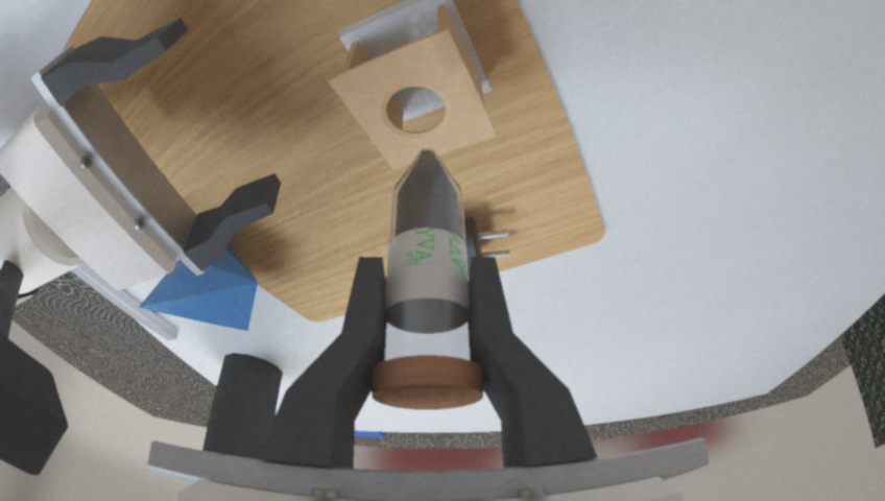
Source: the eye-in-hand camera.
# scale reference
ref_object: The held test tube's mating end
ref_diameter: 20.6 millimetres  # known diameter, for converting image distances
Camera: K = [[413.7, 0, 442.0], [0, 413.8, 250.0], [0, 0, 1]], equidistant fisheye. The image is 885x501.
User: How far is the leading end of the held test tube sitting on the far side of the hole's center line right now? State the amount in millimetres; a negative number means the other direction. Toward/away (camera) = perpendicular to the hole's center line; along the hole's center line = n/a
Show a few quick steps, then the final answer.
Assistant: Tip at x=427, y=153, hole at x=415, y=112
Gap along the axis ≈ 28.3 mm
Pushed straight in, it lands at x=428, y=102
Its miss has a component of 10.0 px towards the camera
Scale that way ≈ 2.12 px/mm
Offset = 10.0 / 2.12 = 4.7 mm
Answer: -4.7

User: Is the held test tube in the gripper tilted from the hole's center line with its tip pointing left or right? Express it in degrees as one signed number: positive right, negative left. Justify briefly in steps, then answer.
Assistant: Tip at x=427, y=153
50 mm back along its center line: x=427, y=291
If it were straight, that would be at x=427, y=291
The difference has a component of 0.0 px right
At about 4.03 px/mm, that's 0.0 / 4.03 = 0.0 mm
Its back end leans asin(0.0 / 50) = 0° that way
Answer: 0

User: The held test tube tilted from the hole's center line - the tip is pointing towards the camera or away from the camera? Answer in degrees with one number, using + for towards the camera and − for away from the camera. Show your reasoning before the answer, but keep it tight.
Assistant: If it were straight, the held test tube would be seen about 42° from end-on
It's seen about 42° from end-on
Its back end leans 42 - 42 = 0°
Answer: 0
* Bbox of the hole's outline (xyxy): [386, 87, 445, 134]
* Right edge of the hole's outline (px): x=445, y=112
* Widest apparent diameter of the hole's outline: 60 px
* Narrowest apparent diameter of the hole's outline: 47 px
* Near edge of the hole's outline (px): x=416, y=87
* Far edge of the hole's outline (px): x=415, y=134
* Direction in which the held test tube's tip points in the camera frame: [-0.02, -0.83, 0.56]
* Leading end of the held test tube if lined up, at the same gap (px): x=413, y=163
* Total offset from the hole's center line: 6.5 mm
